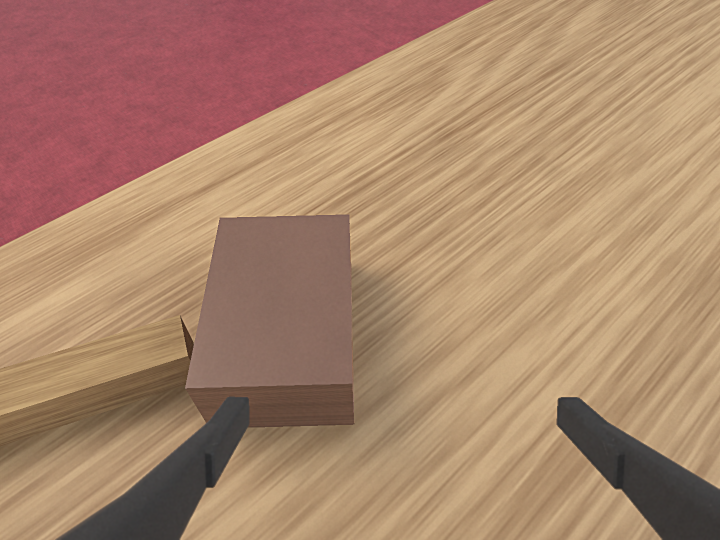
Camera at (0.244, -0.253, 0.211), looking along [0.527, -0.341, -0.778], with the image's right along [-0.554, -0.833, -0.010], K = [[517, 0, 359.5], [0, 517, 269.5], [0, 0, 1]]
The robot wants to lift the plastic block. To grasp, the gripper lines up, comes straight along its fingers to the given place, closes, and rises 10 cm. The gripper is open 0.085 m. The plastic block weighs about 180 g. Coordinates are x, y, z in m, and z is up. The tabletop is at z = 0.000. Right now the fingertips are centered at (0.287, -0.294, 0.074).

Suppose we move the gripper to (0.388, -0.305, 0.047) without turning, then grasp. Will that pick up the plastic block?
No
